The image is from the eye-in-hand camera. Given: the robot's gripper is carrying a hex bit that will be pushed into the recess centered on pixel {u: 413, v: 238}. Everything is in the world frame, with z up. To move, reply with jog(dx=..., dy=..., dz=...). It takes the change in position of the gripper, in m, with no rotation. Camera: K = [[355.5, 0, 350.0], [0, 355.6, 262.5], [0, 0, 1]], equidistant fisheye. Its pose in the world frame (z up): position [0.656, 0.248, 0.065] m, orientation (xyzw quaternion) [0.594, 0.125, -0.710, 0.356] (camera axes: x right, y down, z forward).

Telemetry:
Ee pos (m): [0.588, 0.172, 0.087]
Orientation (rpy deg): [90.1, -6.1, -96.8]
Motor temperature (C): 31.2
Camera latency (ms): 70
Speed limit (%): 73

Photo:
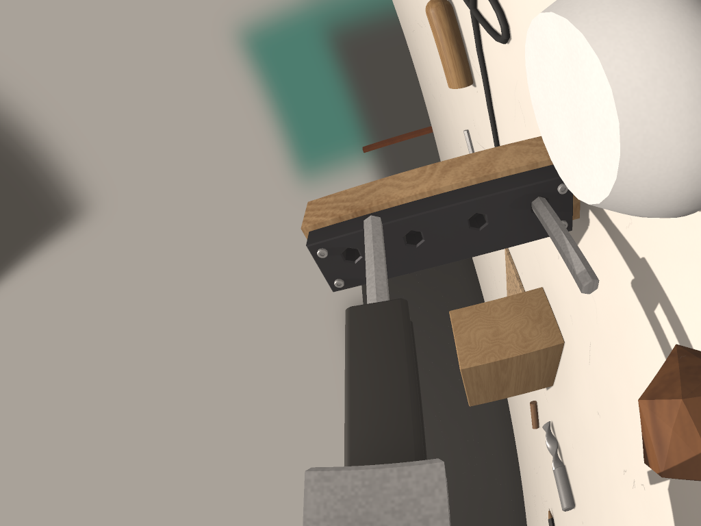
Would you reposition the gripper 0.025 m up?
jog(dx=0.000, dy=0.000, dz=0.025)
